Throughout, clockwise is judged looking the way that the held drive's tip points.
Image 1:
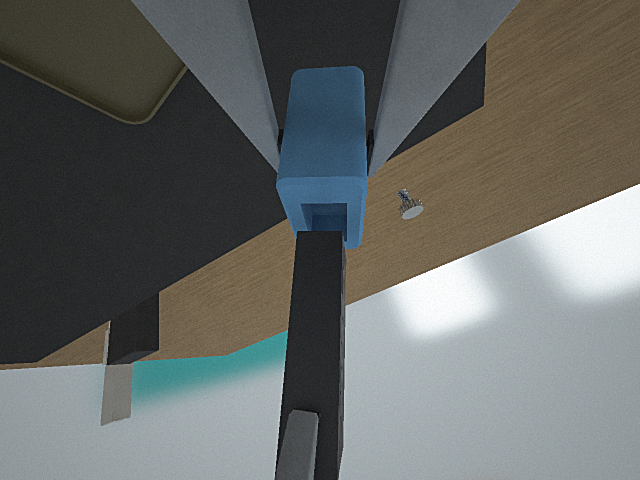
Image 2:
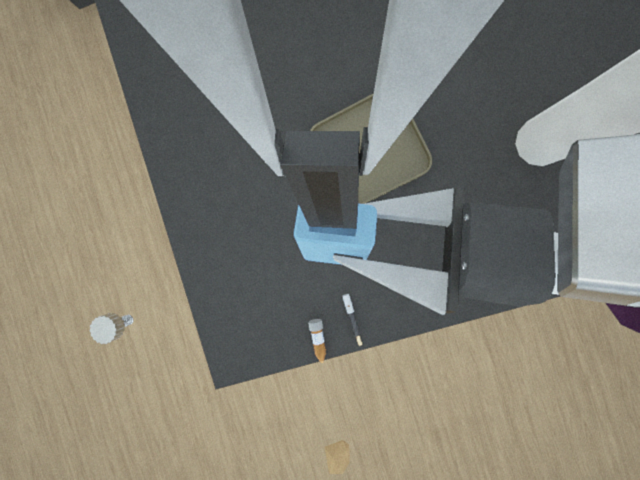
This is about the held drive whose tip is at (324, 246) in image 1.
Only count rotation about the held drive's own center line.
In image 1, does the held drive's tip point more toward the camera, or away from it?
Away
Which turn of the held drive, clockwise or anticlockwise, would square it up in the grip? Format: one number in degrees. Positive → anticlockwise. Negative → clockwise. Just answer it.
+5
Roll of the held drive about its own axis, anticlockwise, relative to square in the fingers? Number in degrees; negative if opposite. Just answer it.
-5
